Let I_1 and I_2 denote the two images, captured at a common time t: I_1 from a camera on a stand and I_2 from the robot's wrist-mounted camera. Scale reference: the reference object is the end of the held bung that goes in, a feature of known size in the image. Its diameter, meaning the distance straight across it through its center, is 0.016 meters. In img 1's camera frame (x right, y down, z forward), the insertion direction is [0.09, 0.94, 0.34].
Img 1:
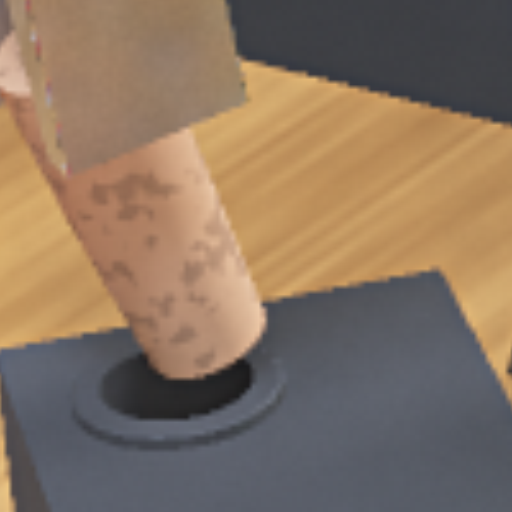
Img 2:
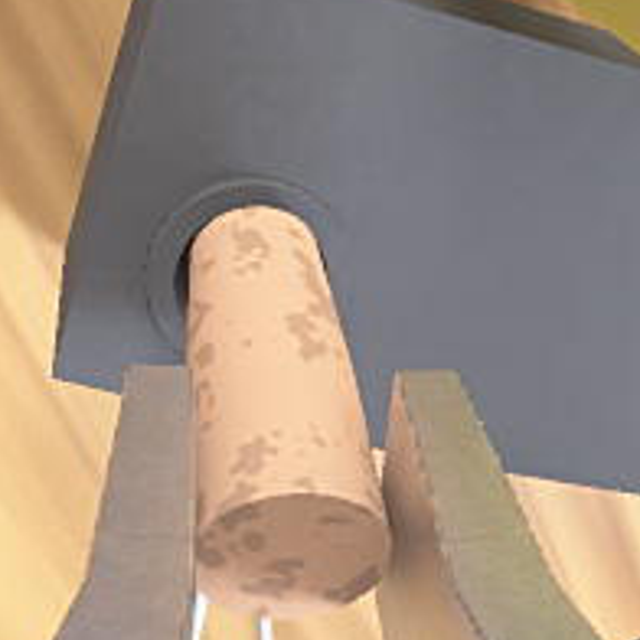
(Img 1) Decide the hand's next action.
Tilt the held bung's rear end 17 degrees right and 6 degrees farther from the camera, pivoting on its tip. Shift the held bung 3.9 mm left and 1.8 mm closer to the camera. Then guide it straight in.
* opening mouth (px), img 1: (176, 382)
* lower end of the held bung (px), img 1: (207, 337)
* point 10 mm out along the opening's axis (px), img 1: (167, 301)
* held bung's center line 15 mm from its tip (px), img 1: (156, 231)
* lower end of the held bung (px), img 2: (254, 258)
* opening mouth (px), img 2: (250, 282)
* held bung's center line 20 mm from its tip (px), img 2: (270, 388)
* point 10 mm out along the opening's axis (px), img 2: (260, 317)
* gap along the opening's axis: 4.1 mm
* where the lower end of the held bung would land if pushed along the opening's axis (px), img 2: (250, 245)
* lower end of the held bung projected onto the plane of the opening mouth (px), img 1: (211, 370)
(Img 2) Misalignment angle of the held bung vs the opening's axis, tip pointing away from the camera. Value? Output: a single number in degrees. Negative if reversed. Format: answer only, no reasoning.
-17
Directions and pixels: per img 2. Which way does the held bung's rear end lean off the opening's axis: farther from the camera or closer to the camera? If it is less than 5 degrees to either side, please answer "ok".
farther
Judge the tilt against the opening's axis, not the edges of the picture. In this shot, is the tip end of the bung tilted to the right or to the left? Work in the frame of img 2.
It's tilted to the right.
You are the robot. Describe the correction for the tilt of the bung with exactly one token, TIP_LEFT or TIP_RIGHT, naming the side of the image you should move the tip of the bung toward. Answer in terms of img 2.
TIP_LEFT
